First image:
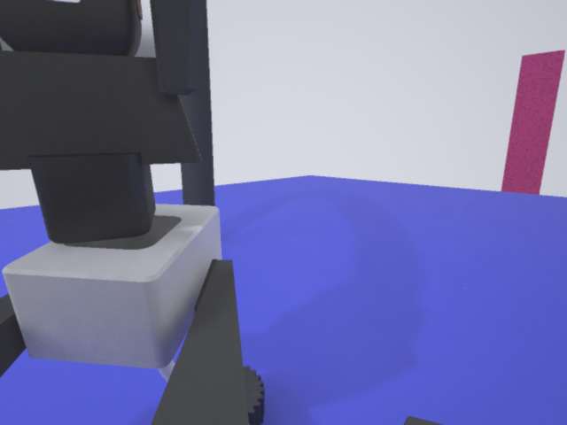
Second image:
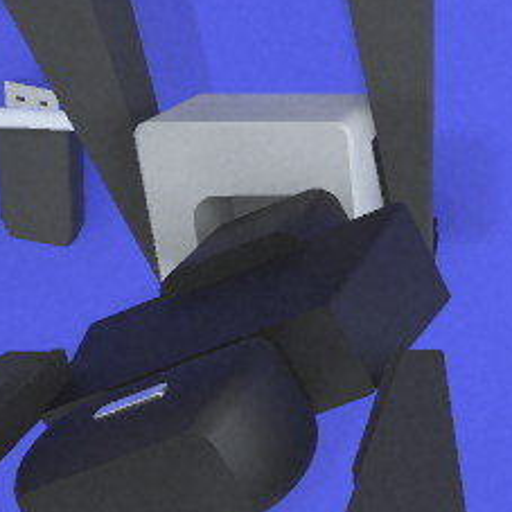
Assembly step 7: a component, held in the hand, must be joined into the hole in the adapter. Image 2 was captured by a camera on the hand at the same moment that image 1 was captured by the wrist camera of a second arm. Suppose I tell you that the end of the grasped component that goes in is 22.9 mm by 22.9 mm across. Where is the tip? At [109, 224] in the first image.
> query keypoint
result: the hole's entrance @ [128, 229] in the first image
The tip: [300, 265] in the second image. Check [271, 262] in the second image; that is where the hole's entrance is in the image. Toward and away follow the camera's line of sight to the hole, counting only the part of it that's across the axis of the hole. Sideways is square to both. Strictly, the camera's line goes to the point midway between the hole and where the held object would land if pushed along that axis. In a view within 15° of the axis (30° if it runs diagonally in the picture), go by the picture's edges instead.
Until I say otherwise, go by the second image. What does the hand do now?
Roll the component 22° clockwise, as seen from its tail end. Move the component 5.2 mm to the left. Then slide it straight in.
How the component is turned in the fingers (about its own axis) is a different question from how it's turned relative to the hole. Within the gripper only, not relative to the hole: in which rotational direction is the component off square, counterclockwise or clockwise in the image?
Counterclockwise
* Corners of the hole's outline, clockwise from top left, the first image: [54, 245], [112, 213], [186, 216], [148, 250]
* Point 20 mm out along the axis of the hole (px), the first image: [116, 155]
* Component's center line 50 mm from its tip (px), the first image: [70, 12]
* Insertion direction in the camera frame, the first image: [-0.01, 0.94, 0.33]
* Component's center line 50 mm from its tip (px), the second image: [176, 449]
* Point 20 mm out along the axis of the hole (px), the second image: [229, 317]
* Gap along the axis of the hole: 1.2 mm
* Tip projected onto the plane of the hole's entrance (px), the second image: [302, 262]
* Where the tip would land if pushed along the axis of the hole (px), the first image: [110, 228]
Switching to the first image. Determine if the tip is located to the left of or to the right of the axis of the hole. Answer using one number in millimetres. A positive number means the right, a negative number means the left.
-4.2
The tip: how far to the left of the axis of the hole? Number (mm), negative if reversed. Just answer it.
4.2
